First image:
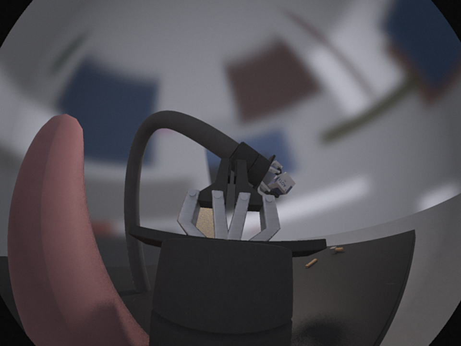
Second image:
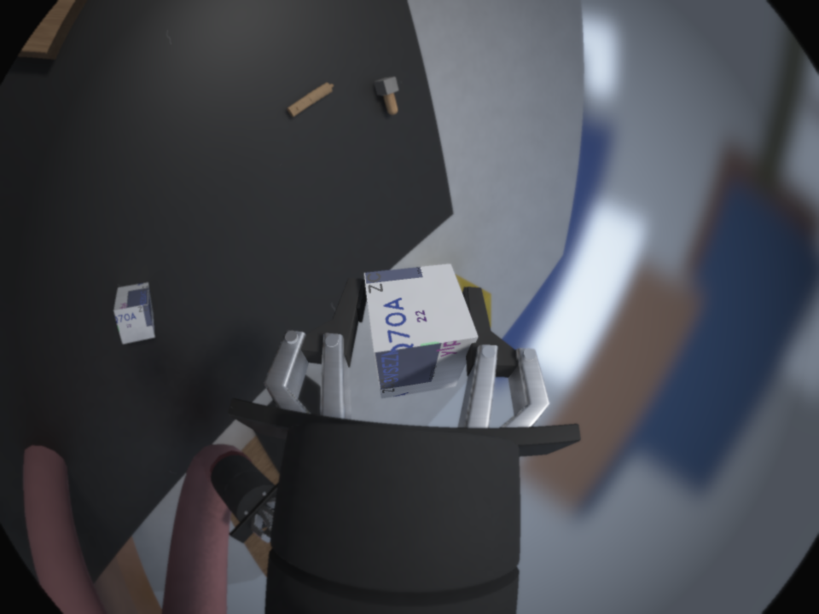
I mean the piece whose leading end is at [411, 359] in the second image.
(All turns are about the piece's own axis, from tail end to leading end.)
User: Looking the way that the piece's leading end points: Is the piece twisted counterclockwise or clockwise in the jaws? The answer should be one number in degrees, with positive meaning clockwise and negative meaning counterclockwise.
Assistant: -14
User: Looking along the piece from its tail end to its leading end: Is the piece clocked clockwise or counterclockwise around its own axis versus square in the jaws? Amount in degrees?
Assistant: counterclockwise, 14 degrees
